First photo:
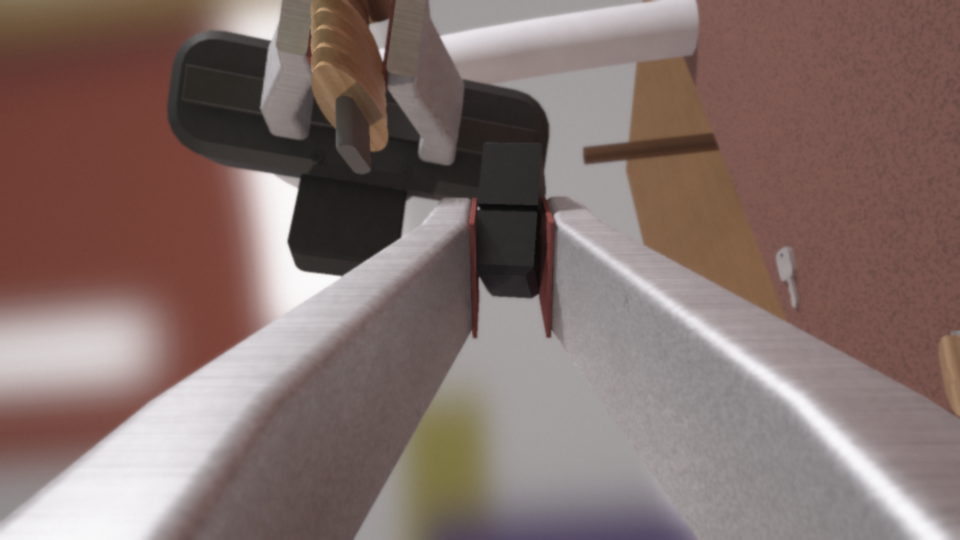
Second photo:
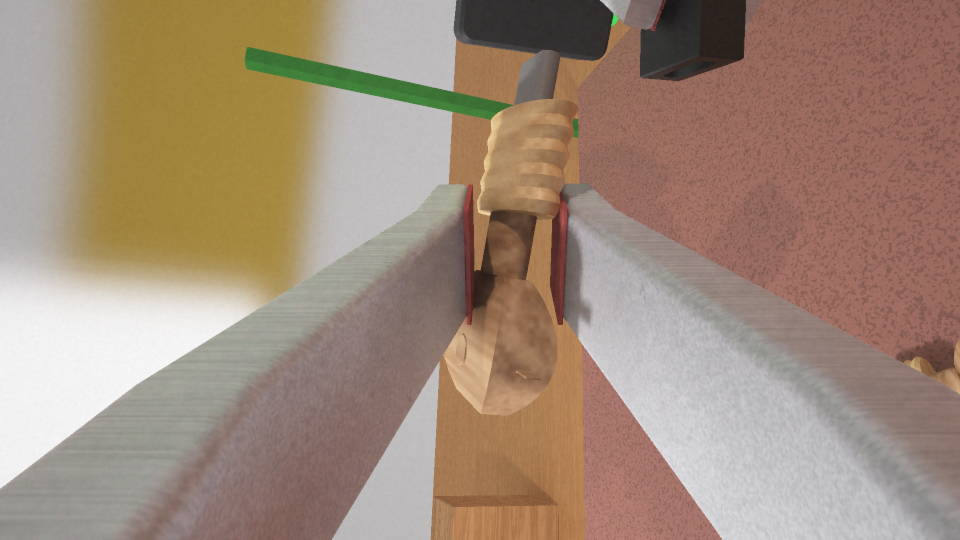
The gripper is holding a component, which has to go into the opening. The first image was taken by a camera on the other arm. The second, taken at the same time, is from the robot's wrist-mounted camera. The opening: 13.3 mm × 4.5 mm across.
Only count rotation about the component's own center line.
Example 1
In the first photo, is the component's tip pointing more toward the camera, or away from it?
Toward
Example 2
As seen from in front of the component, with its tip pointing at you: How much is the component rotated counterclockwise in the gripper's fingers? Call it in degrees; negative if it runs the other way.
+20
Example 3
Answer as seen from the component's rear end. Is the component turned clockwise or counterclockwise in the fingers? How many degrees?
20° clockwise
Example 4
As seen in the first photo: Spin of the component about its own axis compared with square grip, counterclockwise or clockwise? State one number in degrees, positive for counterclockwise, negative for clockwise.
+20
